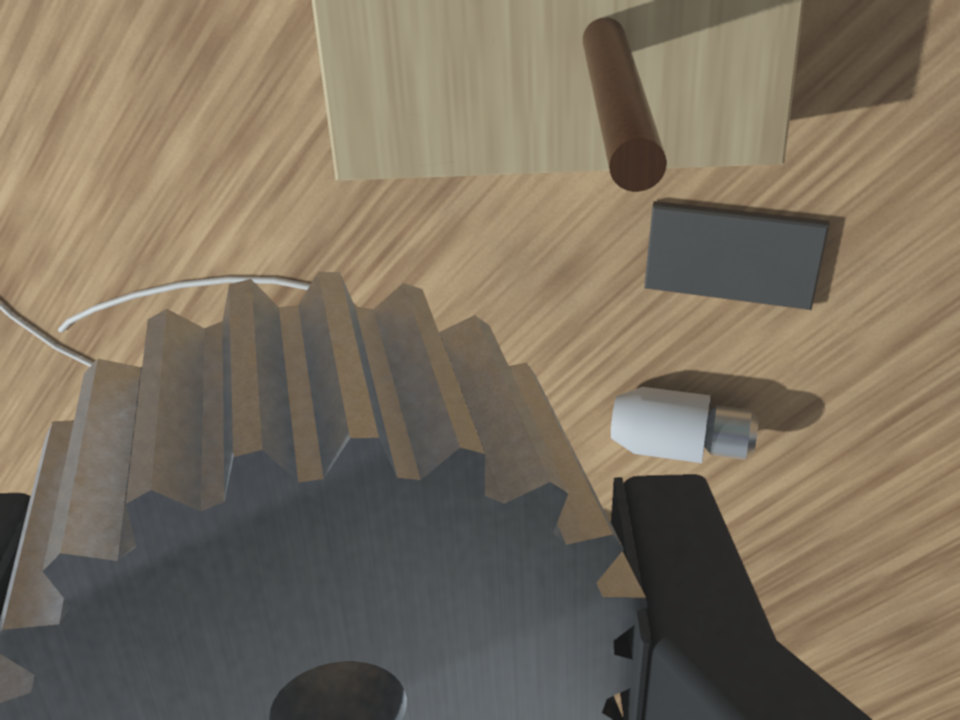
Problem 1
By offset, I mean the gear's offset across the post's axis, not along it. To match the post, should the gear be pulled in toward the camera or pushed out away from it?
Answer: Pushed out
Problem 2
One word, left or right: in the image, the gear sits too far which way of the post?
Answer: left
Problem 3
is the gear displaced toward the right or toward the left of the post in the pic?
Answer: toward the left
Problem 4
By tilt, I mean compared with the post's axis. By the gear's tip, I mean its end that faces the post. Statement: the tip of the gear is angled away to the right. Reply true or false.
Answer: false
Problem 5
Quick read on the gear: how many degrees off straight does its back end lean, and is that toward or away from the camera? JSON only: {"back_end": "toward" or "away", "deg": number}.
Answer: {"back_end": "toward", "deg": 3}
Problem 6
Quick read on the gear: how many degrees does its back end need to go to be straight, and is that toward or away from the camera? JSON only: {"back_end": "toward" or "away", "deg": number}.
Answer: {"back_end": "away", "deg": 3}
